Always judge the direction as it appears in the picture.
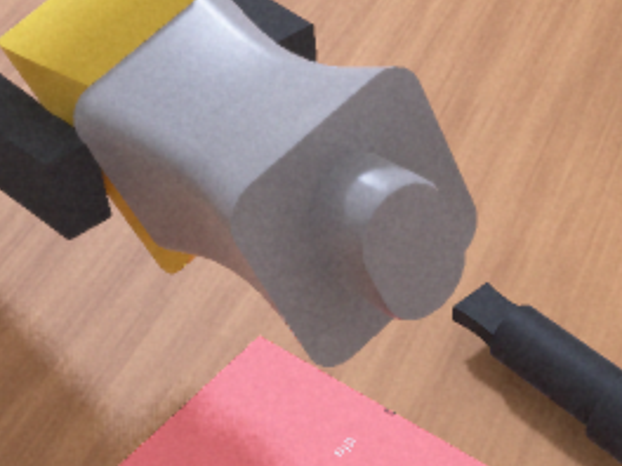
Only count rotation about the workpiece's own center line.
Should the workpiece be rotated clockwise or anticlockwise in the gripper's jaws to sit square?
Clockwise
